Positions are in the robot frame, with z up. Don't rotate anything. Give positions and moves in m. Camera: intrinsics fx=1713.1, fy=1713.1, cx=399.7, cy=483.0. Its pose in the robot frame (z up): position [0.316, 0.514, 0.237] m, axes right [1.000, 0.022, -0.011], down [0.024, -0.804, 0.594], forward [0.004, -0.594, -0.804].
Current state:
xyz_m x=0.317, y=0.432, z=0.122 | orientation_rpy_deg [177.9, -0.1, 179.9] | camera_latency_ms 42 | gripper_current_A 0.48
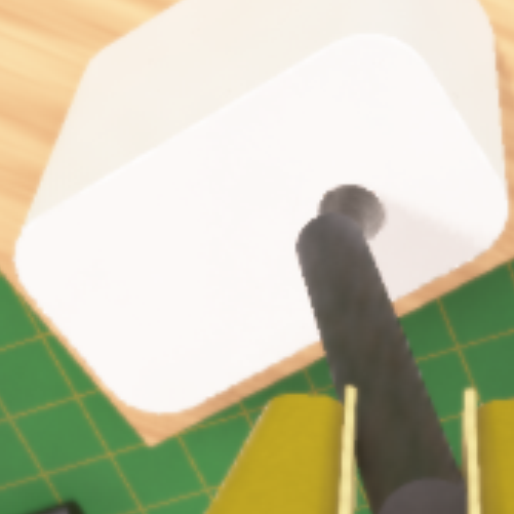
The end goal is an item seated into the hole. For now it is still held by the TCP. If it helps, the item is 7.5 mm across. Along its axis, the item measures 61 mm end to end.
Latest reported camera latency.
42 ms

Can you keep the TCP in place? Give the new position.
x=0.317, y=0.432, z=0.122
